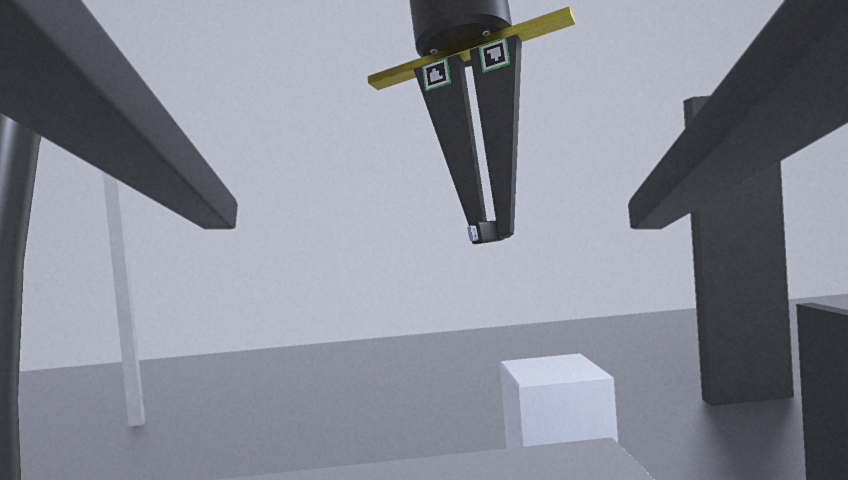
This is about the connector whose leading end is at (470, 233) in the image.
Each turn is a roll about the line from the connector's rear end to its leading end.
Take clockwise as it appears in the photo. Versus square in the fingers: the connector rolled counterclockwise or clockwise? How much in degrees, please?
0°
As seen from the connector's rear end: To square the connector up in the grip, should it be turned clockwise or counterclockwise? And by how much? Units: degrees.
0°
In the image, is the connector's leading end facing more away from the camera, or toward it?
toward
